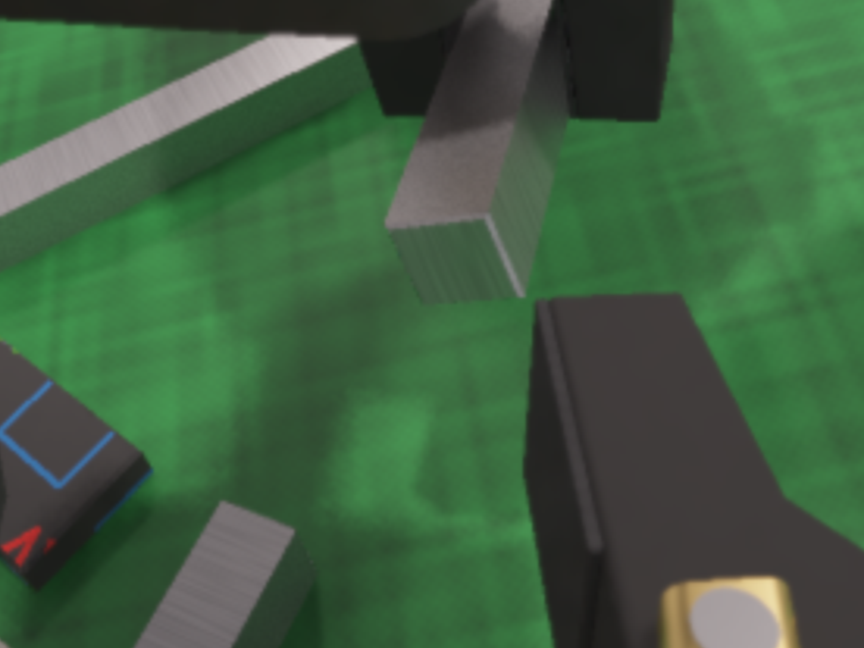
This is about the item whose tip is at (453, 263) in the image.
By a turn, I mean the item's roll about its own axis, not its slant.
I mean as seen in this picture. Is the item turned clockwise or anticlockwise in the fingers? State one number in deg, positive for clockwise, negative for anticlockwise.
-11

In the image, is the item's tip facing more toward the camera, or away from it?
Toward
